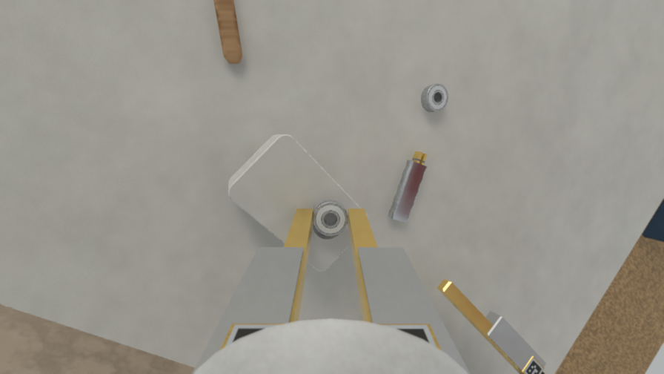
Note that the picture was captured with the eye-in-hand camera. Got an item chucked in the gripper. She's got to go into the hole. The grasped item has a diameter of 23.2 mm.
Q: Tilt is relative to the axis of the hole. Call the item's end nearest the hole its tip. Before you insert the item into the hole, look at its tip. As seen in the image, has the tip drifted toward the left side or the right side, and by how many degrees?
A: The right side, 20 degrees

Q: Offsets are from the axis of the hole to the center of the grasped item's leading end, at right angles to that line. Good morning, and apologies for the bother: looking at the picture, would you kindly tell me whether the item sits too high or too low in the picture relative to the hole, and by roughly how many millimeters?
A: Too high, by 7 mm

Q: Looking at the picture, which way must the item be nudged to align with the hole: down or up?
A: Down

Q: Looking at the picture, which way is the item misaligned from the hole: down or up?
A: Up
